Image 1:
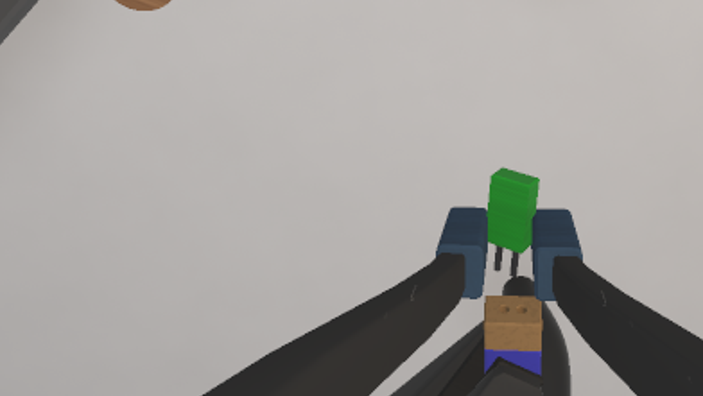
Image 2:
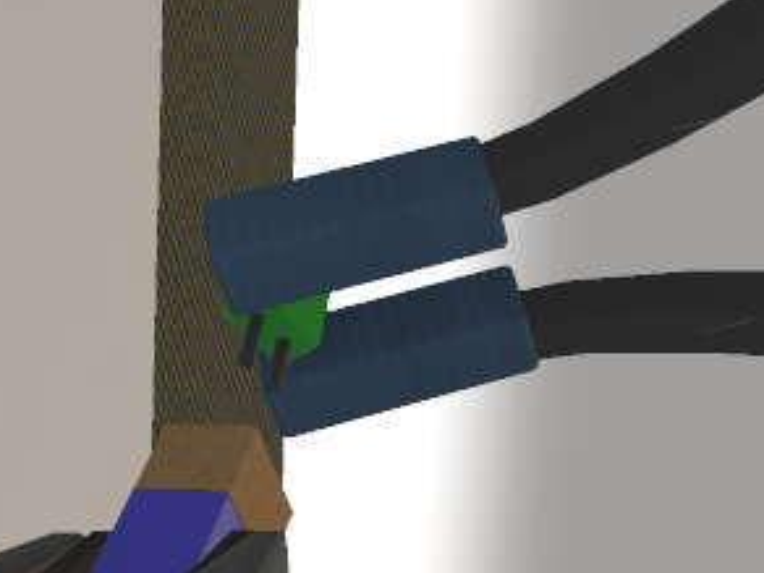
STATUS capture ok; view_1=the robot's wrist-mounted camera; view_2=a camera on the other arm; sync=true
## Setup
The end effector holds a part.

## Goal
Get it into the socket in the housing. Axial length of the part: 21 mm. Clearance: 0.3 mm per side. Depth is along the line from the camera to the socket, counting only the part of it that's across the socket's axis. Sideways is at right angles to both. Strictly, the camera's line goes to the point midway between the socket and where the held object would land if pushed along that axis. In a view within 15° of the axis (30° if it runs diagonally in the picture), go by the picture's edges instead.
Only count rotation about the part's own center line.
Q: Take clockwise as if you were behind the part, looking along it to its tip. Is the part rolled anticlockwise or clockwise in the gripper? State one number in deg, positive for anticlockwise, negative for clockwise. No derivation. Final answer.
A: -26
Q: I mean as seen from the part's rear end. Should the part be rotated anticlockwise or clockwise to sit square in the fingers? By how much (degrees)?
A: Anticlockwise, 26°
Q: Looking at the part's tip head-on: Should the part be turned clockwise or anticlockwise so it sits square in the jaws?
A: Clockwise
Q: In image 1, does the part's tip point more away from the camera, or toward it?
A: Away
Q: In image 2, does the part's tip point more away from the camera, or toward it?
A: Toward
